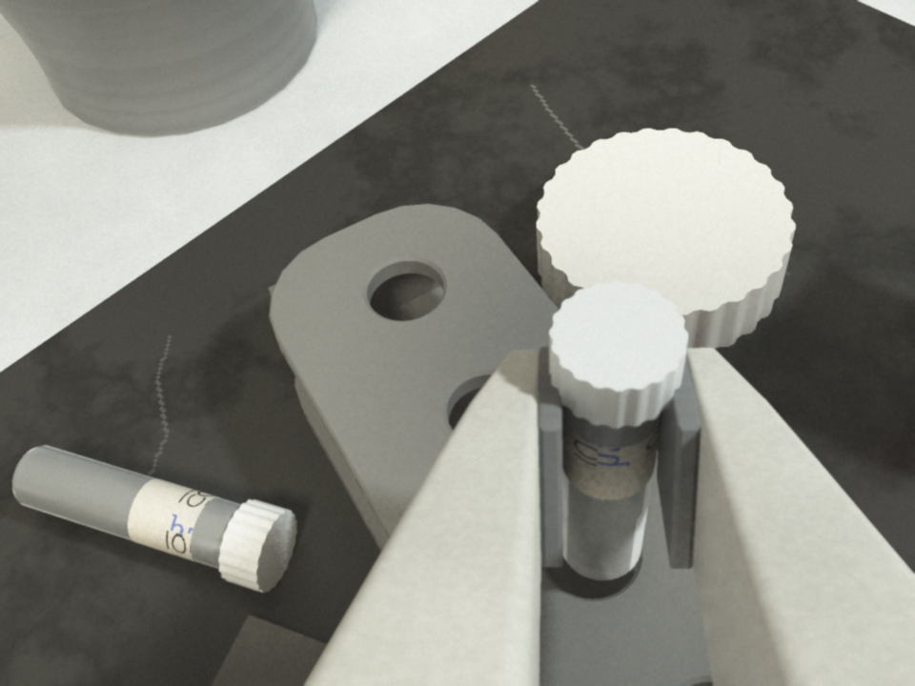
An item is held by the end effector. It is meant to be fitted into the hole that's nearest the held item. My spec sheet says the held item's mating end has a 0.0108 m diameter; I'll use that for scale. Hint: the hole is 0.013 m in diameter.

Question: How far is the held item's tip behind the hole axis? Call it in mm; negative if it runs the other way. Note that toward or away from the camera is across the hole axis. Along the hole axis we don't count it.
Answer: -0.6

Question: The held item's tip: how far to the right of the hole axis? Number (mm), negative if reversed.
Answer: 1.3

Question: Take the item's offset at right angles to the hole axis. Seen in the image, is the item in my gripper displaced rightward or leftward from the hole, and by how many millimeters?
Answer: Rightward, 1.3 mm

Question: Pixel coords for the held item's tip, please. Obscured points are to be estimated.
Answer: [600, 545]

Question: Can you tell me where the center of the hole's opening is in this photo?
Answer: [590, 552]

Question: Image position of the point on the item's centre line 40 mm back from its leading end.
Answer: [614, 377]

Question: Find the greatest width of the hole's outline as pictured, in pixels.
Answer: 95 px

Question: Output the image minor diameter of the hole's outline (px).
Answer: 86 px

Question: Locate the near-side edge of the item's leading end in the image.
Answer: [599, 579]

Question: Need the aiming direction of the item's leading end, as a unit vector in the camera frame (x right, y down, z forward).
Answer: [0.07, 0.59, 0.80]

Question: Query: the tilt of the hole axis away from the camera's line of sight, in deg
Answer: 25°

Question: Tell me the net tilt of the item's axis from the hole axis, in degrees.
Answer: 1°
